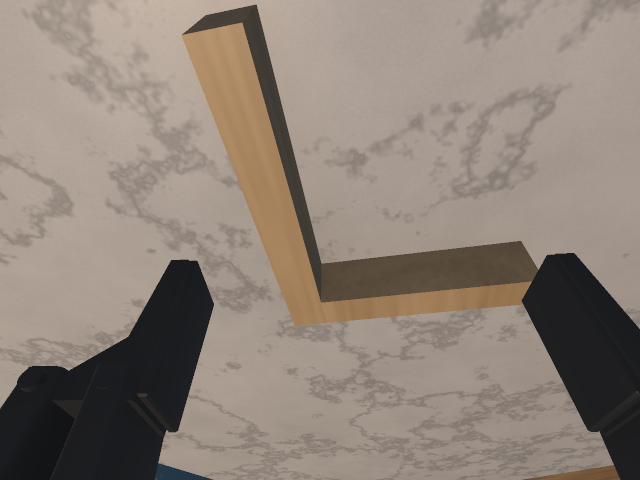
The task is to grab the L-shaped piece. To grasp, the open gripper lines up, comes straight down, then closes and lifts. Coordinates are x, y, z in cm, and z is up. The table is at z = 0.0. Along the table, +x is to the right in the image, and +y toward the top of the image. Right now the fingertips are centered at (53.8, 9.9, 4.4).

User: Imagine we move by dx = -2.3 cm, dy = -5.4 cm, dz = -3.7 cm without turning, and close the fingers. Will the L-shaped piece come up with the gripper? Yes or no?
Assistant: No

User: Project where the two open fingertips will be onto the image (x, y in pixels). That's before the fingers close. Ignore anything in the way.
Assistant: (202, 296) and (400, 294)
